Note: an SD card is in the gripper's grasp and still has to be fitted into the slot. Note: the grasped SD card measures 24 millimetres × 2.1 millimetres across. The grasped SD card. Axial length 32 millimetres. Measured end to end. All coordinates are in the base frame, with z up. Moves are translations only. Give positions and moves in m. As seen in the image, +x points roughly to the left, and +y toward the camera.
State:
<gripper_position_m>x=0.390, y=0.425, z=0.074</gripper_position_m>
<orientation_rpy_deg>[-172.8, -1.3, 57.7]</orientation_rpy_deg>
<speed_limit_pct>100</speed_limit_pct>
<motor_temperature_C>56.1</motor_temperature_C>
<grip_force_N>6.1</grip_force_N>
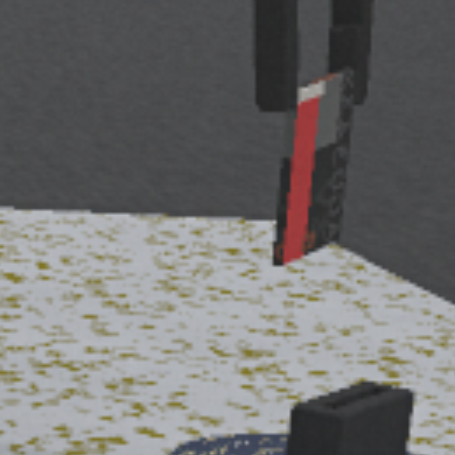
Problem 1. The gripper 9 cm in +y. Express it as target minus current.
x=0.000, y=0.090, z=0.000
